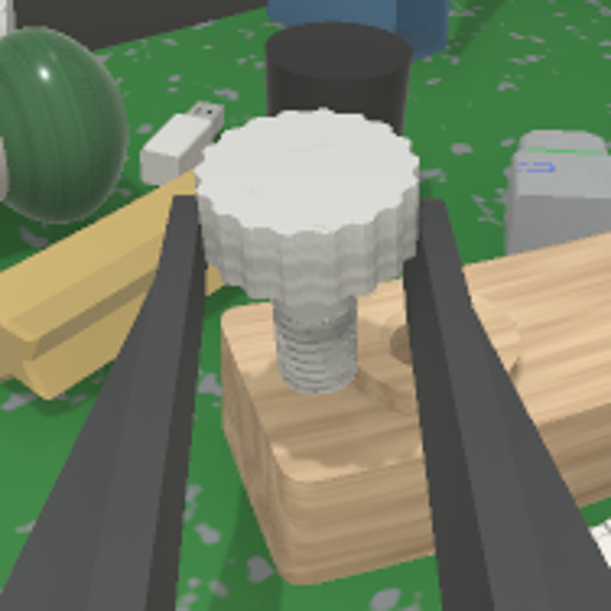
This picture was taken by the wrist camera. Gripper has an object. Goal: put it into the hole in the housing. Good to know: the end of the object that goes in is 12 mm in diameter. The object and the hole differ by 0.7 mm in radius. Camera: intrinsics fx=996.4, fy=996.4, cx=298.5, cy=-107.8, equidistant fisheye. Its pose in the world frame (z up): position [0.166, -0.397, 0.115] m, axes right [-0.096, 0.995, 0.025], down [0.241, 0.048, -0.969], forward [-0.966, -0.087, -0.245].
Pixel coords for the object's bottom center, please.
[318, 368]

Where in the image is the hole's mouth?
[432, 336]

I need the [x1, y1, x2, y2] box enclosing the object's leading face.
[279, 341, 357, 395]

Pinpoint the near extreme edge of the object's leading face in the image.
[314, 395]

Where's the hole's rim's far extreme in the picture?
[433, 311]

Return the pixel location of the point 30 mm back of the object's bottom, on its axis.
[309, 209]

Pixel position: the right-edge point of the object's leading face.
[357, 369]

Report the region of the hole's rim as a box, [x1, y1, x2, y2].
[390, 311, 474, 363]

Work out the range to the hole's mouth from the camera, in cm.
16.4 cm

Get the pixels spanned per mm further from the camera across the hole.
3.9

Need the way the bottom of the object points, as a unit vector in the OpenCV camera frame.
[0.05, 0.95, 0.31]

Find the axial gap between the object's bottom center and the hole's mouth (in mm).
2.8 mm

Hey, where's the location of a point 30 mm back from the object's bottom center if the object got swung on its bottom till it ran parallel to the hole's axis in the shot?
[326, 200]

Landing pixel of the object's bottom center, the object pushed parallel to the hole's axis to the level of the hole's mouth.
[317, 381]

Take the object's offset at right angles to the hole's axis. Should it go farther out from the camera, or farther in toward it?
Farther out from the camera, 12.9 mm.

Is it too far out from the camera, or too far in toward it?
Too far in toward the camera, 12.9 mm.

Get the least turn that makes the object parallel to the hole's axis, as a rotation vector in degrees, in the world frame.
[-4, -4, 0]

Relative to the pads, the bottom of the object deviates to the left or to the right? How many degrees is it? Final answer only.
right, 4°

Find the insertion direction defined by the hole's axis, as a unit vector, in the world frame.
[0.00, 0.00, -1.00]

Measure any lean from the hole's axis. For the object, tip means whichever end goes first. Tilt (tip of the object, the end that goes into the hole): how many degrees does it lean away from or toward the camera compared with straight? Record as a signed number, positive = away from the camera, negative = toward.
5°

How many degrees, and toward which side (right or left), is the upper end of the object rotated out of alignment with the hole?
4° to the left
